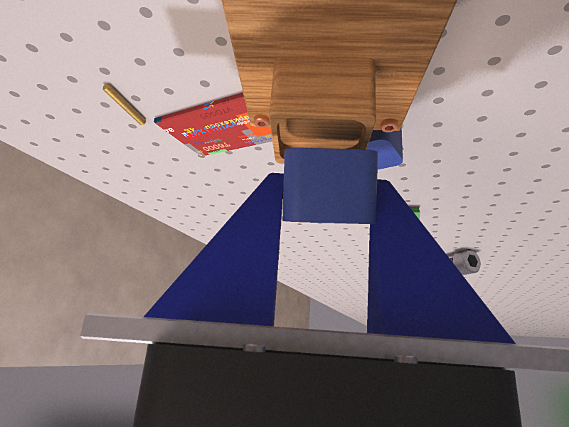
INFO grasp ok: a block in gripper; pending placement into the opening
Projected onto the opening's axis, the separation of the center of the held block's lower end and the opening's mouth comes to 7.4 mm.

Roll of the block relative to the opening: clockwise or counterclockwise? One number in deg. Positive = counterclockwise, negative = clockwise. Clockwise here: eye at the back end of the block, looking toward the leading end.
-3
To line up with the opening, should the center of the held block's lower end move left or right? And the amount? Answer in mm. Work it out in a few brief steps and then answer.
Leading end at [328, 155], opening at [319, 143]
Gap along the axis ≈ 7.4 mm
Pushed straight in, it lands at [328, 134]
Its miss has a component of 8.6 px right
Scale that way ≈ 3.09 px/mm
Offset = 8.6 / 3.09 = 2.8 mm
=> Left, 2.8 mm
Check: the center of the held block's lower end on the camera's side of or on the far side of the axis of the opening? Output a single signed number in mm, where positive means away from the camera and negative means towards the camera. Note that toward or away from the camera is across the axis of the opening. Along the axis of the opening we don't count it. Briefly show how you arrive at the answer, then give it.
Leading end at [328, 155], opening at [319, 143]
Gap along the axis ≈ 7.4 mm
Pushed straight in, it lands at [328, 134]
Its miss has a component of 8.6 px towards the camera
Scale that way ≈ 1.65 px/mm
Offset = 8.6 / 1.65 = 5.2 mm
=> -5.2
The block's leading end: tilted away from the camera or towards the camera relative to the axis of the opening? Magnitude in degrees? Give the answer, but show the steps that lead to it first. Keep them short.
If it were straight, the block would be seen about 61° from end-on
It's seen about 82° from end-on
Its back end leans 82 - 61 = 21° away from the camera, so its leading end points towards the camera
=> Towards, 21°
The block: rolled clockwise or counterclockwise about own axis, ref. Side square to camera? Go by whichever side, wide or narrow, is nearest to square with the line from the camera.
Clockwise
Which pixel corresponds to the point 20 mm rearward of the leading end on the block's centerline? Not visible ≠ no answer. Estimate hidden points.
[326, 219]
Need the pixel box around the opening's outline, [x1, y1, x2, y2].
[275, 117, 369, 164]
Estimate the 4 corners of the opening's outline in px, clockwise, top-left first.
[275, 117], [369, 120], [356, 164], [280, 161]
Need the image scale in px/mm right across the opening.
3.0
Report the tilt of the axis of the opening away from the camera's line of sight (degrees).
59°
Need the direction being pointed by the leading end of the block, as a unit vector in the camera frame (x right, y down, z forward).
[0.03, -1.00, -0.02]
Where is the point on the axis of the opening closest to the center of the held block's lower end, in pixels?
[319, 163]
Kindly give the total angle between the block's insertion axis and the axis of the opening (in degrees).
21°
